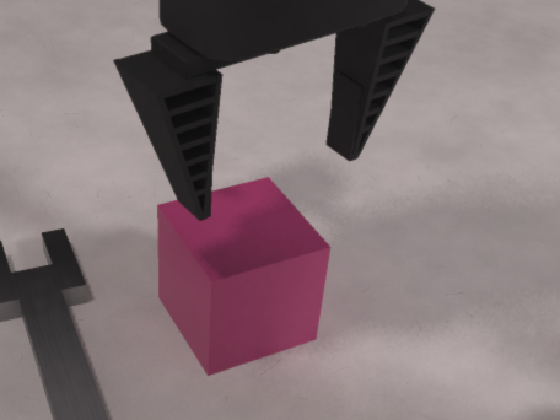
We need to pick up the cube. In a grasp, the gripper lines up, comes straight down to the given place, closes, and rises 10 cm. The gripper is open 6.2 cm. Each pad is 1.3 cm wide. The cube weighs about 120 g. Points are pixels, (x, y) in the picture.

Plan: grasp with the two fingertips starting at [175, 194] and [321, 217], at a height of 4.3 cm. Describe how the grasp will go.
It slips out as the fingers close.
